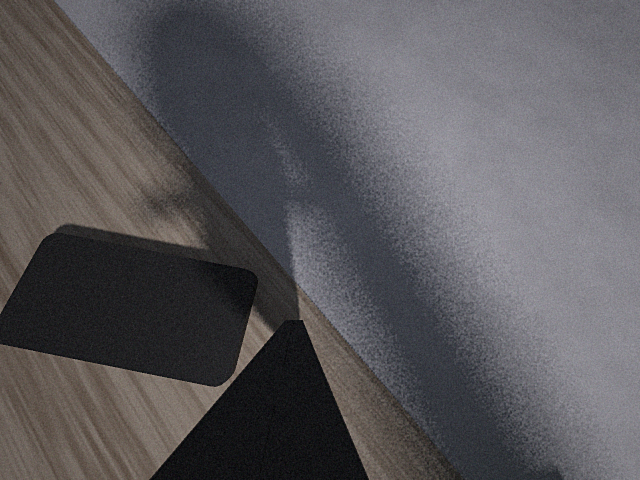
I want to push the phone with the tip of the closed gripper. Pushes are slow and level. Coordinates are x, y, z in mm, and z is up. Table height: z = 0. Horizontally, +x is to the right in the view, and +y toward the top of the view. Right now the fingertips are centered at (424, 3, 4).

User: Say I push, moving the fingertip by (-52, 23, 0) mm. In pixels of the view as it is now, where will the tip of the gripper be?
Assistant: (211, 293)

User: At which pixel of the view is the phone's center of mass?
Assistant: (135, 303)

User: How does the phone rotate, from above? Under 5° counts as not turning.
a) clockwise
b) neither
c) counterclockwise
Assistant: c

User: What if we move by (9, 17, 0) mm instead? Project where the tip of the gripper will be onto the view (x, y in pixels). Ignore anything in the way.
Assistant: (309, 304)

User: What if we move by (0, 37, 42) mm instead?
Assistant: (290, 261)

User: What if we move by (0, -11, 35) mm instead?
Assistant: (287, 370)

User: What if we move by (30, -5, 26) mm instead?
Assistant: (352, 350)
